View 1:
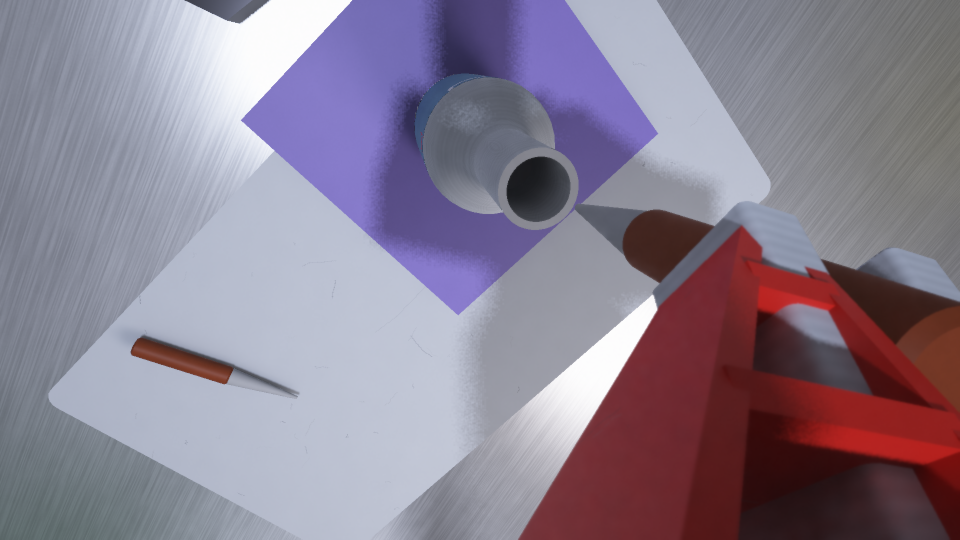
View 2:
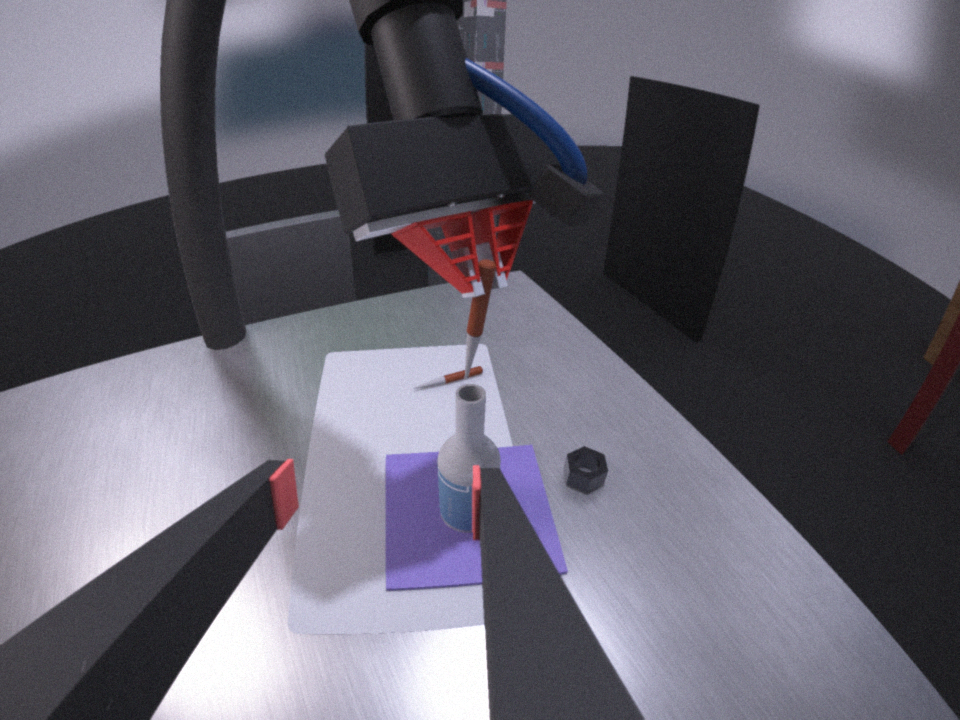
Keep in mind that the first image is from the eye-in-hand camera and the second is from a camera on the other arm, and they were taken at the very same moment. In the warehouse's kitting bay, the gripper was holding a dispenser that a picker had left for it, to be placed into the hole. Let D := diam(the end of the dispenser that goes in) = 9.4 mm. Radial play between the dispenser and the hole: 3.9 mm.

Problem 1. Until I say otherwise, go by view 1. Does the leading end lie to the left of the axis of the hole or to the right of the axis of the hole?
right
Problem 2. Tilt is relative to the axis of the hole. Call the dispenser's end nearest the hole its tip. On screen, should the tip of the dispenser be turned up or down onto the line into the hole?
up
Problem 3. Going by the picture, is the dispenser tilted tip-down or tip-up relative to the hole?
tip-down
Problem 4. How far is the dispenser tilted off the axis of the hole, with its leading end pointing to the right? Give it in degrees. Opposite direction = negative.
+2
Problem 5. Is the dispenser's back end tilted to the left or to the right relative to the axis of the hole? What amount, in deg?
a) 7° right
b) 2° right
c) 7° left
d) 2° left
d
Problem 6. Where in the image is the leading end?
(578, 207)
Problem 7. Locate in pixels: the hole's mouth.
(538, 190)
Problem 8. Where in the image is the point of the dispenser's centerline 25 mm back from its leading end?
(619, 225)
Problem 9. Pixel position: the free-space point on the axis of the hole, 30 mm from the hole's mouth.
(577, 222)
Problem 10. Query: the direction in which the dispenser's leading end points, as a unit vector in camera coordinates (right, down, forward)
[-0.13, -0.27, 0.95]
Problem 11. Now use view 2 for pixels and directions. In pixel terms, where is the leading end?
(465, 378)
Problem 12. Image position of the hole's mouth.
(470, 393)
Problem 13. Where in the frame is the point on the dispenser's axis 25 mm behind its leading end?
(471, 349)
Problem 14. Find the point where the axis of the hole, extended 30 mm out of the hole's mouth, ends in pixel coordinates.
(471, 359)
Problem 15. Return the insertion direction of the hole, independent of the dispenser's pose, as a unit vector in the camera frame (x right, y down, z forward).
[-0.03, 0.81, 0.59]
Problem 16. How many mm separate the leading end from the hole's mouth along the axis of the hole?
16.1 mm
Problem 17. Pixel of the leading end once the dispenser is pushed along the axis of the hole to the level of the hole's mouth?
(465, 396)
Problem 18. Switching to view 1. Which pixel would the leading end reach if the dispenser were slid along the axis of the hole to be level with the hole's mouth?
(557, 191)
